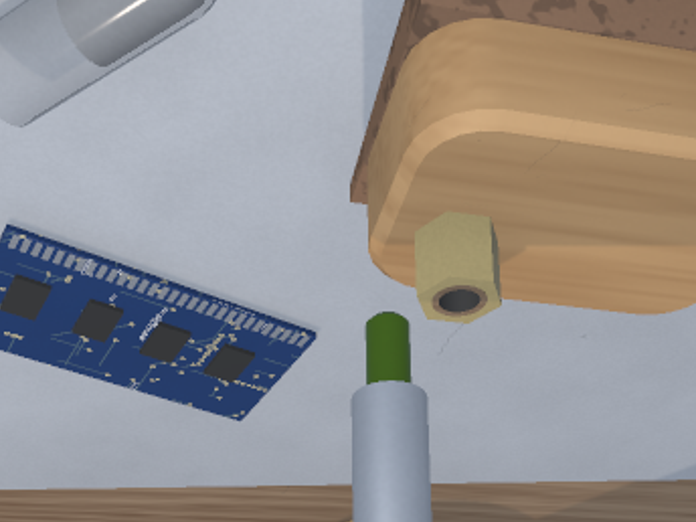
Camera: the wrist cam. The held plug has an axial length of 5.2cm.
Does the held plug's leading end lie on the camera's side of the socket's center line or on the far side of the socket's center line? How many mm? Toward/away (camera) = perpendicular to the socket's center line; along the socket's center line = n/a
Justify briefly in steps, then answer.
Leading end at [387, 319], socket at [459, 300]
Gap along the axis ≈ 18.1 mm
Pushed straight in, it lands at [384, 196]
Its miss has a component of 108.6 px towards the camera
Scale that way ≈ 4.28 px/mm
Offset = 108.6 / 4.28 = 25.4 mm
=> 25.4 mm to the camera's side
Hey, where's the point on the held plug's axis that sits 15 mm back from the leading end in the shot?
[390, 429]
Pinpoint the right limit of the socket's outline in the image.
[480, 299]
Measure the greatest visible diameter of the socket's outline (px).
42
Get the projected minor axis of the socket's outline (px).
23
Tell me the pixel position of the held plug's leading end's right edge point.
[402, 318]
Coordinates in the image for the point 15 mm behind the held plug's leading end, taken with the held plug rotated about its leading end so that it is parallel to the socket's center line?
[390, 429]
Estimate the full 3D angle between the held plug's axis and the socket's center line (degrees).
0
